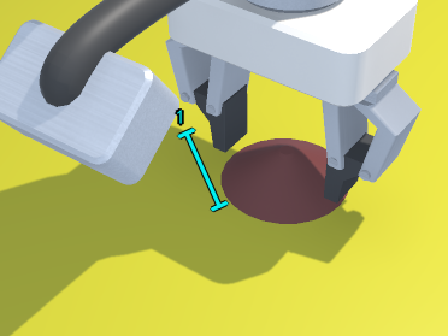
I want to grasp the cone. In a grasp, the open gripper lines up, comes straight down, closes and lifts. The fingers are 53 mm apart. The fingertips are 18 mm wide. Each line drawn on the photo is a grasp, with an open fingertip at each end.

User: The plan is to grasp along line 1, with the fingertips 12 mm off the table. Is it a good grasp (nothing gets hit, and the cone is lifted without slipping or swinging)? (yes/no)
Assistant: no
